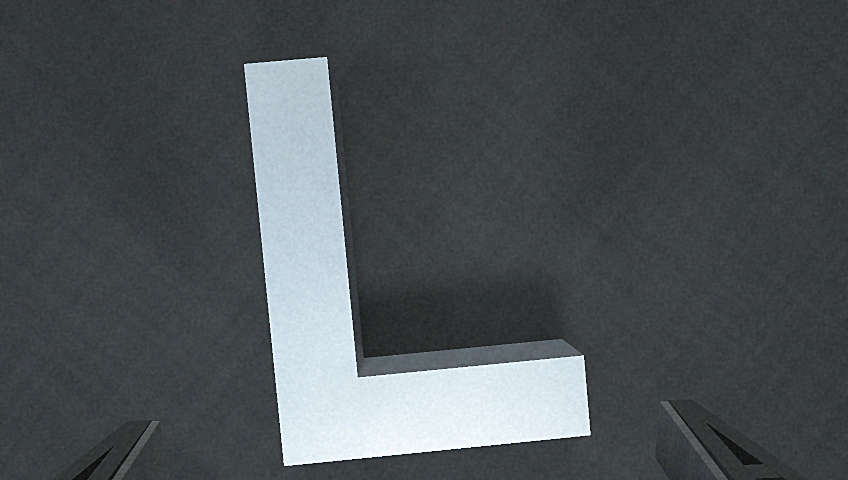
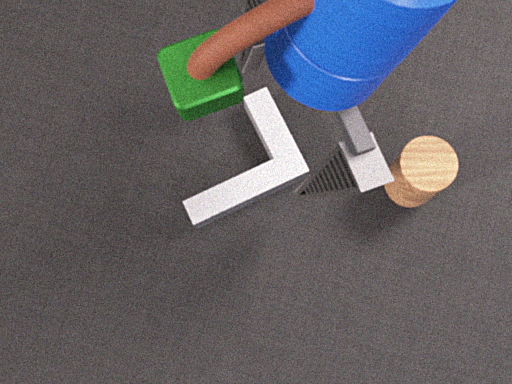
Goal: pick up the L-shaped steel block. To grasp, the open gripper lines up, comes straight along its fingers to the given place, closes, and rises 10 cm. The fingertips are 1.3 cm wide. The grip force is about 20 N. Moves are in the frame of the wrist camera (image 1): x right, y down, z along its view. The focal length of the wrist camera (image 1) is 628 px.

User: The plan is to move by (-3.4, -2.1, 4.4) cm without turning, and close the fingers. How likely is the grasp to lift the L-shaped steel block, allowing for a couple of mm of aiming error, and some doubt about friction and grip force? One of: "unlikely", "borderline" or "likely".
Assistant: likely

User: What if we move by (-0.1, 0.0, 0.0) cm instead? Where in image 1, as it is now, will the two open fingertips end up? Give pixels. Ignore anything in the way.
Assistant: (160, 448) and (652, 428)
